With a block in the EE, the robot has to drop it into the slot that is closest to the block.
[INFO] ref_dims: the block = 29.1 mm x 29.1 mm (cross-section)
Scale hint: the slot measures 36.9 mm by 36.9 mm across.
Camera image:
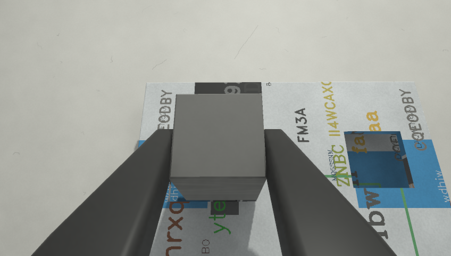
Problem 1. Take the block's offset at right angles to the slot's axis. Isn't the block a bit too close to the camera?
Yes

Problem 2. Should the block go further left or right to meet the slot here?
left

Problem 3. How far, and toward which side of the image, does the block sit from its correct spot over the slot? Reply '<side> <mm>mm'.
right 3.4mm
